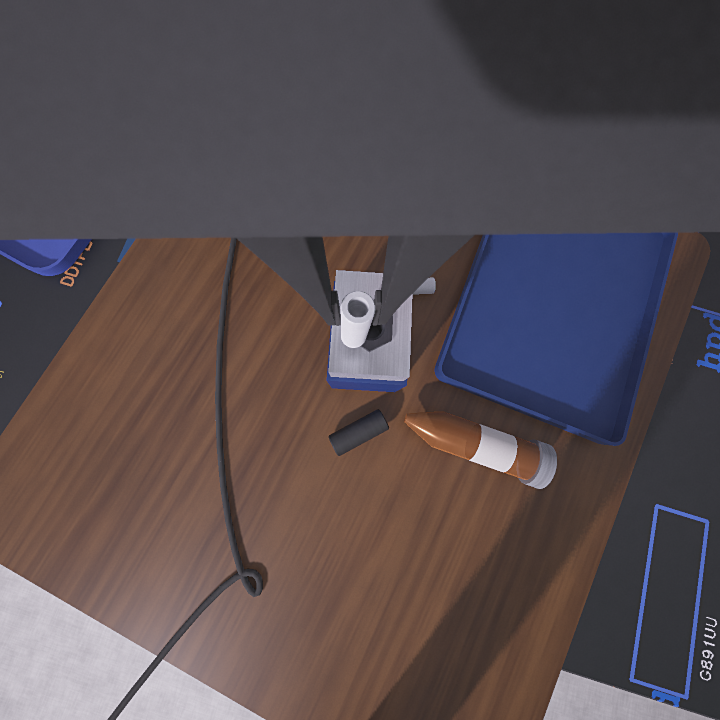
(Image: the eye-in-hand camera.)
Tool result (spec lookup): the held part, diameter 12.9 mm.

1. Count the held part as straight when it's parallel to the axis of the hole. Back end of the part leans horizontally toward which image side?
Right
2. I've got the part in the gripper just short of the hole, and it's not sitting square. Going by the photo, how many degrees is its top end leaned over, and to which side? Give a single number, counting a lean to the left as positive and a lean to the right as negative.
-1.6°
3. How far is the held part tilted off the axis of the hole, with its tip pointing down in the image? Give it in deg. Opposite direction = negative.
-0.9
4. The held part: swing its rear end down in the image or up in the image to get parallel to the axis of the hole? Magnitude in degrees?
up, 0.9°
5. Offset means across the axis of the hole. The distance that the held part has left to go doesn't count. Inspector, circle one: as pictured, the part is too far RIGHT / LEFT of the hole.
Left
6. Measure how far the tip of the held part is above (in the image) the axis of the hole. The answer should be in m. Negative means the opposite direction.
-0.009
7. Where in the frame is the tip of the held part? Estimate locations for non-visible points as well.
(353, 335)
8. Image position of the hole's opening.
(370, 326)
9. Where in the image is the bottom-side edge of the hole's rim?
(370, 338)
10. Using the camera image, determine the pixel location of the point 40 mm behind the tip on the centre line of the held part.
(357, 312)
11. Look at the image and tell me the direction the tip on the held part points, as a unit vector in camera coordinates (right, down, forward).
[-0.05, 0.15, 0.99]
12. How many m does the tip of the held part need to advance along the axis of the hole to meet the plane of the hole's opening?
0.016 m
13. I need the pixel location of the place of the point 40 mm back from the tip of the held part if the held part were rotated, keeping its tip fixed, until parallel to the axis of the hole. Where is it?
(354, 311)
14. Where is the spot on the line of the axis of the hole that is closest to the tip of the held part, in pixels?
(372, 318)
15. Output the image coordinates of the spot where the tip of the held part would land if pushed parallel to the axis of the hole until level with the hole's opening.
(353, 342)
